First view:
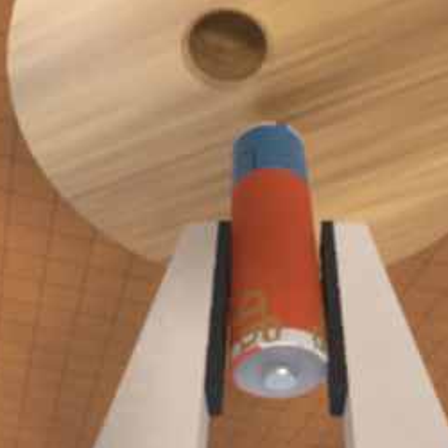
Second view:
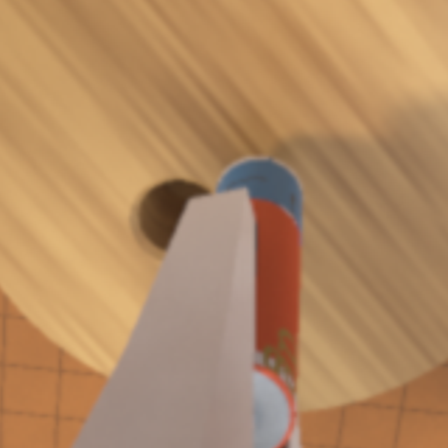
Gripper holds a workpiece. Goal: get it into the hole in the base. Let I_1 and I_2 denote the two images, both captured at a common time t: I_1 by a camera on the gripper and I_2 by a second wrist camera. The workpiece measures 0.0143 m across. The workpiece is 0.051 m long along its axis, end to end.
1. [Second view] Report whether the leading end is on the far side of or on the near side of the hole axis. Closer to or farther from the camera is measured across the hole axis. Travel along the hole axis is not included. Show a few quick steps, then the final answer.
The second view: leading end at (259, 194), hole at (179, 221)
The first view: leading end at (268, 149), hole at (227, 51)
Let g be the gap along the axis, d the offset away from the second view's camera, and s the offset to the right in the second view
s ≈ 12.6 mm
In the second view it looks -6.7 mm out along the axis: 0.56 g + 0.83 d - 0.05 s = -6.7
In the first view it looks 10.0 mm across the axis (right is positive): -0.97 d - 0.24 s = 10.0
Solving: g = 9.1 mm, d = -13.4 mm
=> Near side
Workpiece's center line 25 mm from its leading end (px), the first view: (273, 242)
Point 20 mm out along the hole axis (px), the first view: (220, 112)
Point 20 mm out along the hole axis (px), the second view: (163, 294)
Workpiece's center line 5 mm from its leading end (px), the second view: (257, 210)
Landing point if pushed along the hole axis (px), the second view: (262, 166)
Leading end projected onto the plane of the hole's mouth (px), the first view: (268, 123)
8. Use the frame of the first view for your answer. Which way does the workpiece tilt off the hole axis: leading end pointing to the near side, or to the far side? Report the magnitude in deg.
0°
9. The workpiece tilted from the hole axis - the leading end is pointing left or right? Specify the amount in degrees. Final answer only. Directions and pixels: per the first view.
2° left
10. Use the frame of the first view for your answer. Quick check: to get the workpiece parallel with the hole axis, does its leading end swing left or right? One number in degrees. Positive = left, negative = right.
-2
